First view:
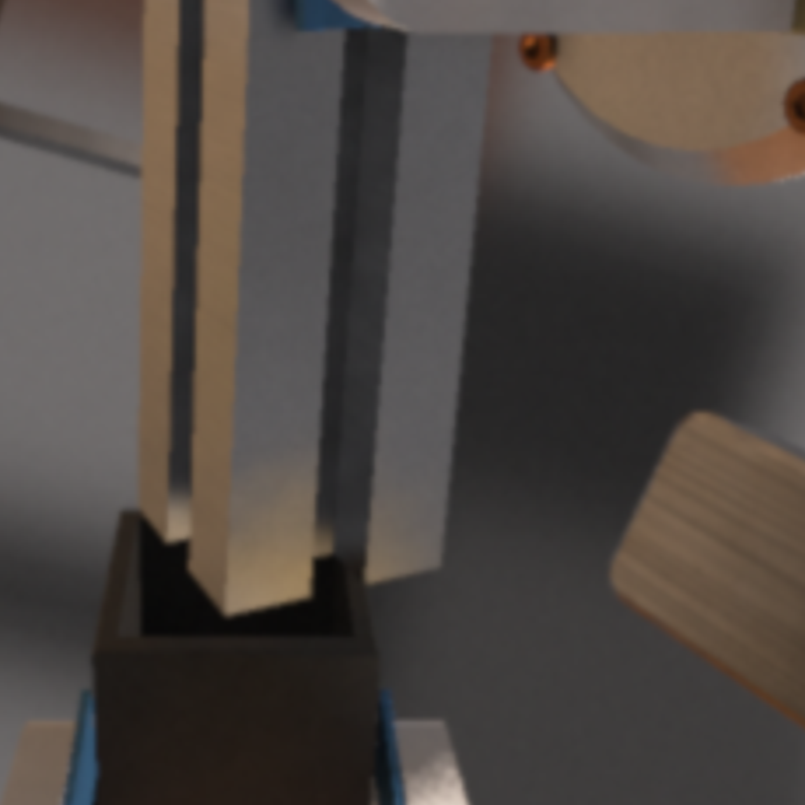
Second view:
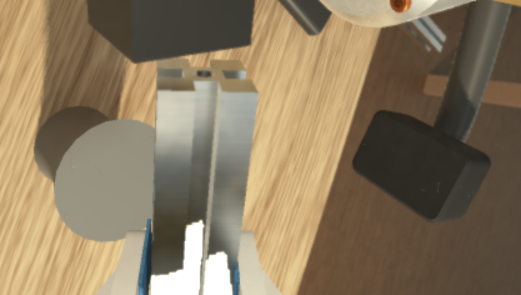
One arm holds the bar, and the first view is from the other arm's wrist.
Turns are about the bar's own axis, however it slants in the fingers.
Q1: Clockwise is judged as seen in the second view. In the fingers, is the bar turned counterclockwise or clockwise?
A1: Counterclockwise
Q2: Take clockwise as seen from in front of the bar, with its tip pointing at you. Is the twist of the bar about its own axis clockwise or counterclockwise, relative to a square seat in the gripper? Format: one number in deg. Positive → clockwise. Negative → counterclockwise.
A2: -5
